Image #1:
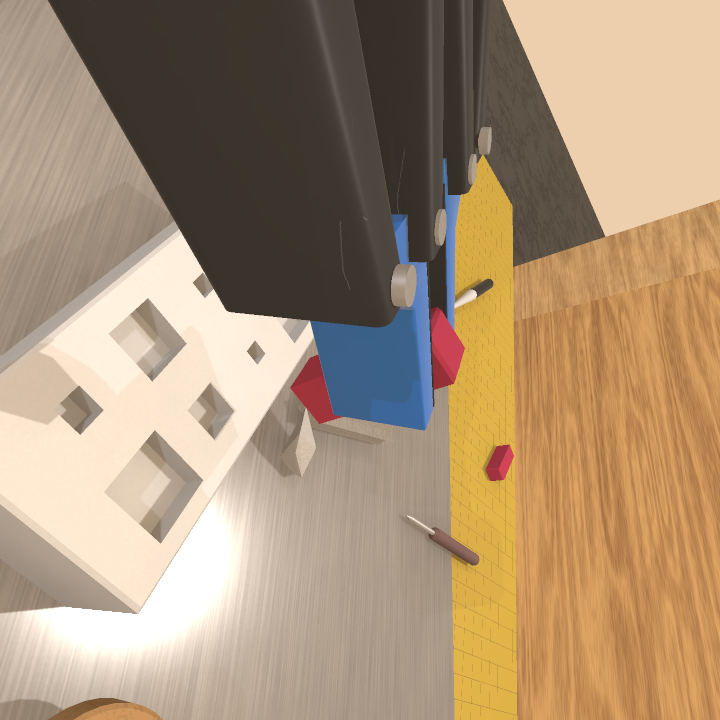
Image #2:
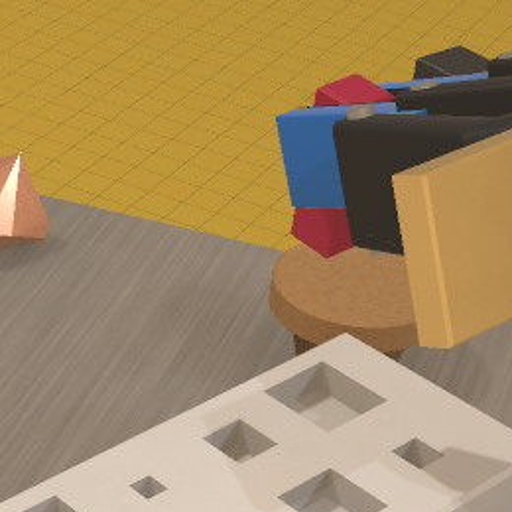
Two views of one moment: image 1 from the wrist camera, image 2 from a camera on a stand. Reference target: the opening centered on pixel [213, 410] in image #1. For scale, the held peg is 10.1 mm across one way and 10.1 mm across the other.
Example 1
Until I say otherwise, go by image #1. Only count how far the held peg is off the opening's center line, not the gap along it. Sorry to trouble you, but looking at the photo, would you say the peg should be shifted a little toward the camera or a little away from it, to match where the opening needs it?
away
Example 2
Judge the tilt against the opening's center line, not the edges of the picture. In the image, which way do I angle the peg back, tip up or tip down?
Tip up
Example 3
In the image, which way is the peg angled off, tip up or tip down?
Tip down
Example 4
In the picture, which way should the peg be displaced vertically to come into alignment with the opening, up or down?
Up
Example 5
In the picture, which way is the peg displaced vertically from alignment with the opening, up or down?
Down
